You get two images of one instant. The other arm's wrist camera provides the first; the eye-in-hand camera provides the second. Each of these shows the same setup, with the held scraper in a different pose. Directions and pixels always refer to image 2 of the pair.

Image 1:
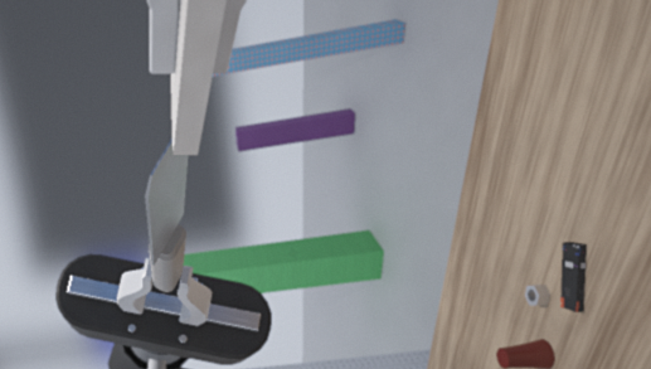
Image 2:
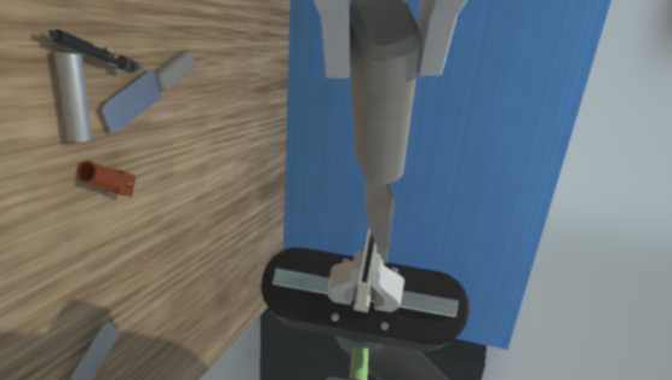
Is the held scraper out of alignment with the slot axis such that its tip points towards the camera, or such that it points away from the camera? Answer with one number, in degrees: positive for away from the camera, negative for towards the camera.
0
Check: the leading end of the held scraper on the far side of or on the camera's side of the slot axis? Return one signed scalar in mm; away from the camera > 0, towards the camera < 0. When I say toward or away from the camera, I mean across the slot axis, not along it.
-0.1
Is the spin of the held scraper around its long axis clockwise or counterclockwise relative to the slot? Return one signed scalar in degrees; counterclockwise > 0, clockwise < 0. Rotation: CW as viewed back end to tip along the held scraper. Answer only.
29
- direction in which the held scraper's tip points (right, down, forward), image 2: [0.03, 0.24, 0.97]

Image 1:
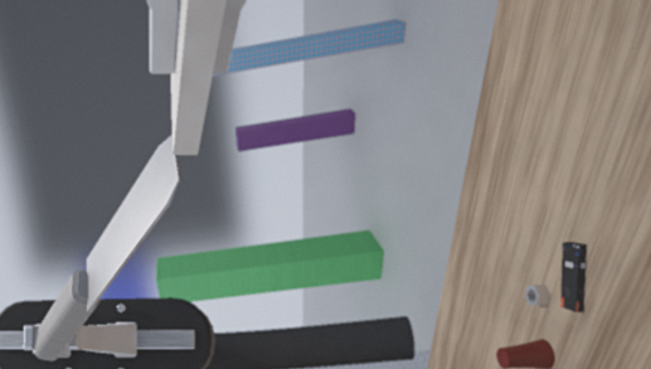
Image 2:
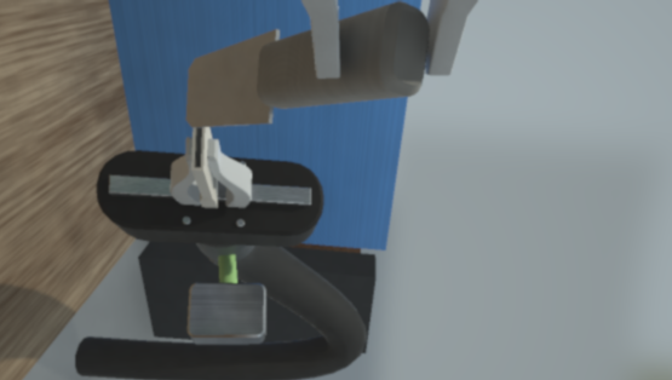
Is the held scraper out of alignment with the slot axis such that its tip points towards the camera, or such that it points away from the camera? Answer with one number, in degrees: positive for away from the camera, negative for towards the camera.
28
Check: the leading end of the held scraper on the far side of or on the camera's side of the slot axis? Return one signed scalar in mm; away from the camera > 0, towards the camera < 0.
3.9
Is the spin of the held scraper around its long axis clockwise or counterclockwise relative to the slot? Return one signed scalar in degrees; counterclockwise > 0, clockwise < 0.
1
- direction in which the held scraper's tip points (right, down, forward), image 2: [-0.61, -0.24, 0.76]

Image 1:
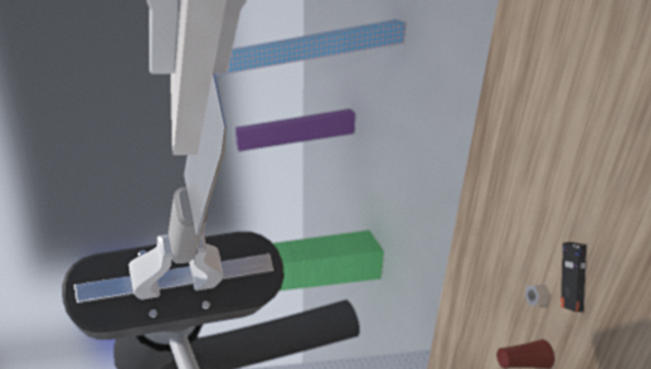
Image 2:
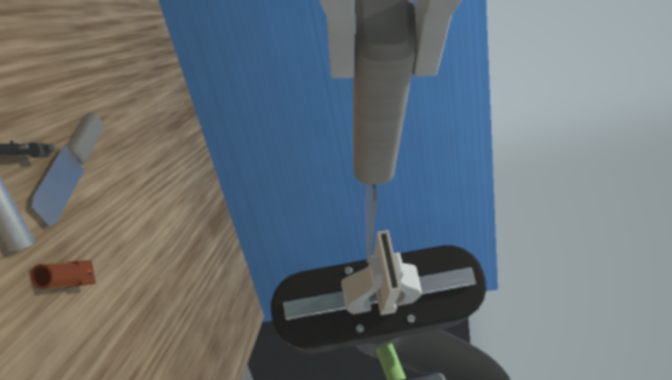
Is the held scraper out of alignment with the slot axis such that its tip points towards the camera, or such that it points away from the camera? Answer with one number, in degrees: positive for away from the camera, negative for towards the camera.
-2
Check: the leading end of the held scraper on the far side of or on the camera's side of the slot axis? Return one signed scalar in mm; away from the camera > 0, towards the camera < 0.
4.4
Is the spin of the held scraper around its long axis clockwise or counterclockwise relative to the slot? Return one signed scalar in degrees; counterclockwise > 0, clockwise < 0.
-9
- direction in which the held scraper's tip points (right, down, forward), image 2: [-0.01, 0.24, 0.97]
